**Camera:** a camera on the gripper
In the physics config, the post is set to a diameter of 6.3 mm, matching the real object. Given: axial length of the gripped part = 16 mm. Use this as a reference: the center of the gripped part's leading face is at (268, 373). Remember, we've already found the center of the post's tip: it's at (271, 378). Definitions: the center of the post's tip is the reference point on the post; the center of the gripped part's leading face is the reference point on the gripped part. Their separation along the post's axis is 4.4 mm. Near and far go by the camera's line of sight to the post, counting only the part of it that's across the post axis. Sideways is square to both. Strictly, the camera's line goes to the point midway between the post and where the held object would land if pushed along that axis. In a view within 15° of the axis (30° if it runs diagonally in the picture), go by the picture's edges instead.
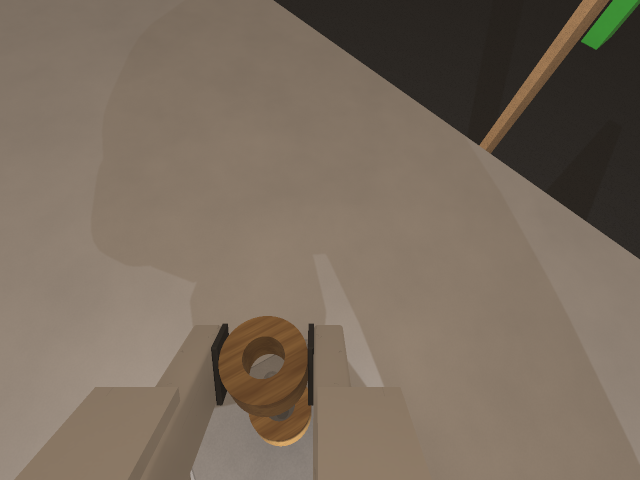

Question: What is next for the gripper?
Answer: It's lined up and straight, so push it straight on.
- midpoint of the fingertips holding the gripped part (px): (269, 350)
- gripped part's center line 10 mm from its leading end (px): (265, 363)
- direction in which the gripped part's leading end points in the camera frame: [0.00, 0.63, 0.77]
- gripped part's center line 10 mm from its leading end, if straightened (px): (265, 363)
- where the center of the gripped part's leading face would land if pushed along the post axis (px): (270, 376)
